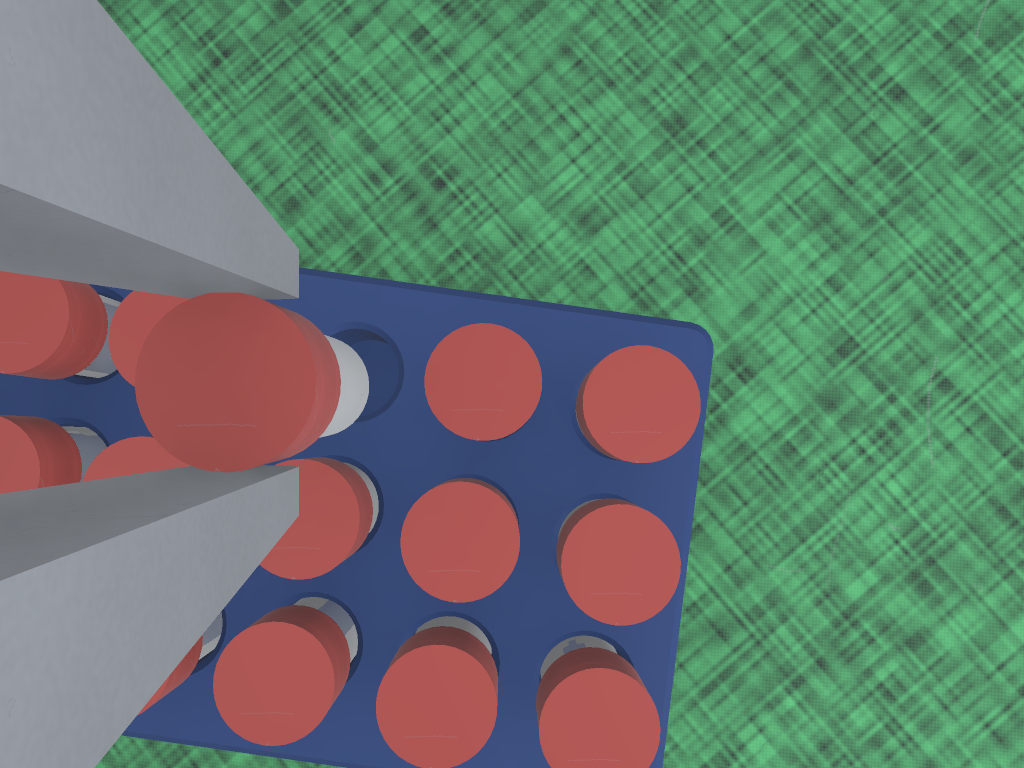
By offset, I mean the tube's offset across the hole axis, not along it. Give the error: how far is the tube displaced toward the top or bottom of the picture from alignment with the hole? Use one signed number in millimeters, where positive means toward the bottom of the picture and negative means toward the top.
+5.3 mm
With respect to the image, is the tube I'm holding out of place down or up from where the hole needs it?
down
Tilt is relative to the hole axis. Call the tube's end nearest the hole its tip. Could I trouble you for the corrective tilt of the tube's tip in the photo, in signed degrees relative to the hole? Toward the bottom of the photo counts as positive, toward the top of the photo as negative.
+3.2°
